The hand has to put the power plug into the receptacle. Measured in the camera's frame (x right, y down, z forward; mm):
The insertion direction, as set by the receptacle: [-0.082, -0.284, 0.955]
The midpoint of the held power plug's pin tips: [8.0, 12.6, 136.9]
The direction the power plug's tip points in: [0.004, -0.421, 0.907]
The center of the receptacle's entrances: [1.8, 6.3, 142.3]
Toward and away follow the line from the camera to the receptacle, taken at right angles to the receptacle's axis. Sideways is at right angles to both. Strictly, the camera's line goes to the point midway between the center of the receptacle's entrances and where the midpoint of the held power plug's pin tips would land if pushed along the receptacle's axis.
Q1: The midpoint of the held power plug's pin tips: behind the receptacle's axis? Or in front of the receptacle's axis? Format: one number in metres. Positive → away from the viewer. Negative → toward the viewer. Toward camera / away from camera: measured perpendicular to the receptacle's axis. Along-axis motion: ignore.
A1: 0.006
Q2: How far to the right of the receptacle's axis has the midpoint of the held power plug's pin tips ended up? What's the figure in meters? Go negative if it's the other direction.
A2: 0.004
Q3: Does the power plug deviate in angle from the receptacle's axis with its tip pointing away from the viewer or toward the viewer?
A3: Toward
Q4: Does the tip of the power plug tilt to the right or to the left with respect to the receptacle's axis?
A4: Right
